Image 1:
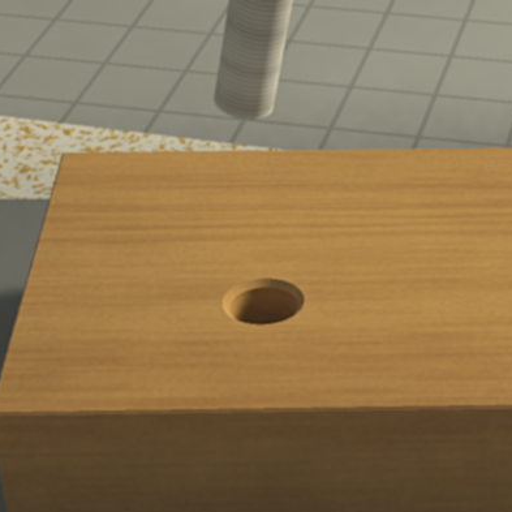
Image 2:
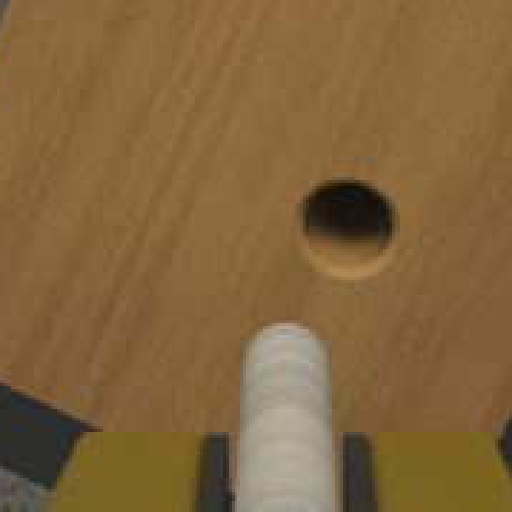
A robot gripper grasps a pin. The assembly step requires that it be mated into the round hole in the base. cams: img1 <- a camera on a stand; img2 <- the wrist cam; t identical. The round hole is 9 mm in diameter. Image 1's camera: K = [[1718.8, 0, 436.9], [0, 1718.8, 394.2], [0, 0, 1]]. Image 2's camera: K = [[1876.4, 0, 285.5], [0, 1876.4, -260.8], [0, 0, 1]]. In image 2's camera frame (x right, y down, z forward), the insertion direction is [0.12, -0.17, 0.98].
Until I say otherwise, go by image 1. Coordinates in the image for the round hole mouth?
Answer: (263, 301)
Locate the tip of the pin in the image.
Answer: (243, 103)
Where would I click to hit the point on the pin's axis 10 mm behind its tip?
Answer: (255, 30)
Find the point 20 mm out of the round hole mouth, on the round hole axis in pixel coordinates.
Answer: (254, 167)
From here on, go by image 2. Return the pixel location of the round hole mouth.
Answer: (347, 229)
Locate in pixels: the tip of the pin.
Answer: (286, 366)
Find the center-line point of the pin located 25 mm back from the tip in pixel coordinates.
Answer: (286, 483)
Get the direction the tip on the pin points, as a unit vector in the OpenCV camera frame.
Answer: [0.00, 0.00, 1.00]
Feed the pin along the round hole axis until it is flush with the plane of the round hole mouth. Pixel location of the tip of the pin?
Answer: (319, 227)
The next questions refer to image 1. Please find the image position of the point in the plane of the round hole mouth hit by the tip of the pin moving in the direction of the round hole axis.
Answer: (256, 290)
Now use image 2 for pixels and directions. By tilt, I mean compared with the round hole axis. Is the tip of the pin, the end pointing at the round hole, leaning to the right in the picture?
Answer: No
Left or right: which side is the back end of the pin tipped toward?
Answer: Right
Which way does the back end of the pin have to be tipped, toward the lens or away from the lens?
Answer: Away from the lens
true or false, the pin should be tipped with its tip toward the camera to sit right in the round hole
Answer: true
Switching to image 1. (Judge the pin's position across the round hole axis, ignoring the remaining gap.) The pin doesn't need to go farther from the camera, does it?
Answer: No, it doesn't.
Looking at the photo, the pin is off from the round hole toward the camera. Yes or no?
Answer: No
